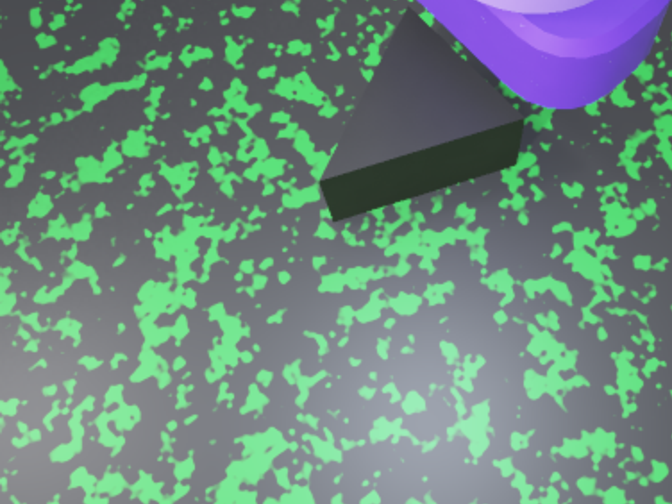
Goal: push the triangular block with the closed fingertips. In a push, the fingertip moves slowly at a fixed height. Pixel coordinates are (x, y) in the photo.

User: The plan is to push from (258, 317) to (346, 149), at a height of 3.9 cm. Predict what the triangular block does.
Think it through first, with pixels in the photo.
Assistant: In the photo, it goes mostly up.
The center of mass is at (419, 125). Projected to the push's height, it's at (418, 106).
The push's line passes left of the center of mass.
Pushing up, left of the center of mass, turns it clockwise.
Answer: It slides, and turns clockwise by about 10° (seen from above).
